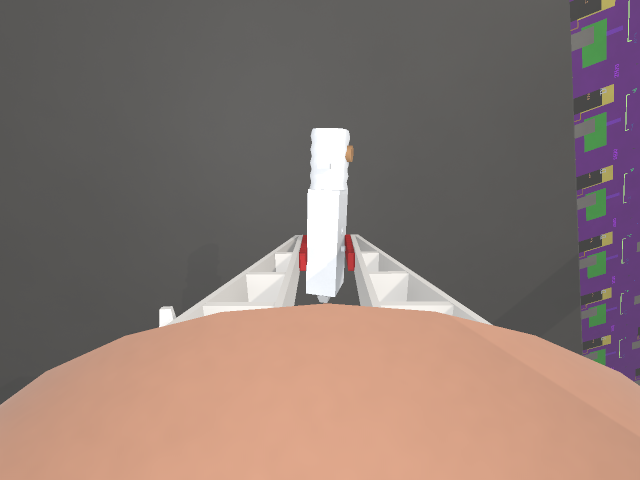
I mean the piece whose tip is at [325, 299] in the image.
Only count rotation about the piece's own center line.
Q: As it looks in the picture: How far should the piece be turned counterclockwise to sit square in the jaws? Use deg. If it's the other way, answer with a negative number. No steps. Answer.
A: 14
